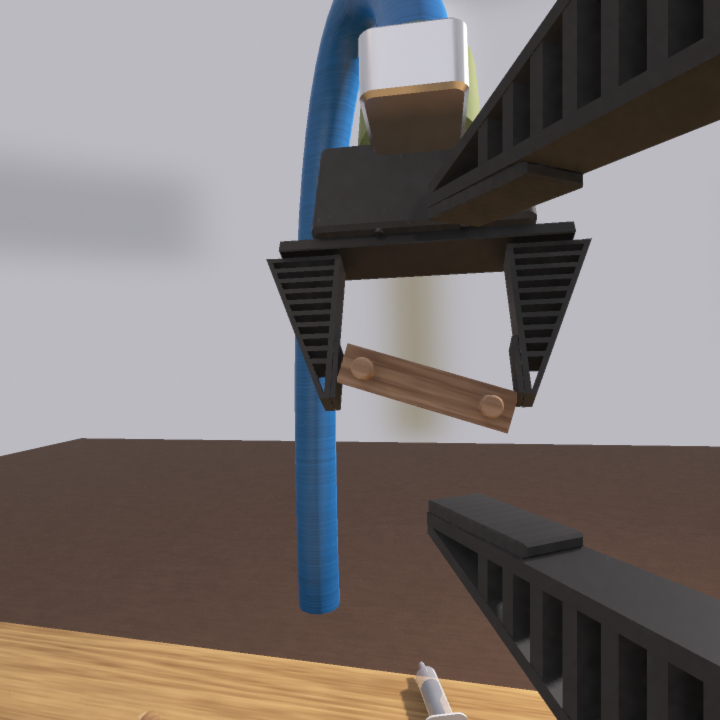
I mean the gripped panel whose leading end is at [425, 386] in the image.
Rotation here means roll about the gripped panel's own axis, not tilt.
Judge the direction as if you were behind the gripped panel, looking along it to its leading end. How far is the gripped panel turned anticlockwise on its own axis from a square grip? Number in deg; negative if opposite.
+18

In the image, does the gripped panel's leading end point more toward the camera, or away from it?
toward

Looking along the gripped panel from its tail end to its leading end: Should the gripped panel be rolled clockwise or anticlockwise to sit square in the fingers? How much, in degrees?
clockwise, 18 degrees

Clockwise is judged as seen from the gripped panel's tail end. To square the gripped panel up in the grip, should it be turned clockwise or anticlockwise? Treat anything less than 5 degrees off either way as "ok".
clockwise

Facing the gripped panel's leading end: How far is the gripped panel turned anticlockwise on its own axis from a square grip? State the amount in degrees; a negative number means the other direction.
-18
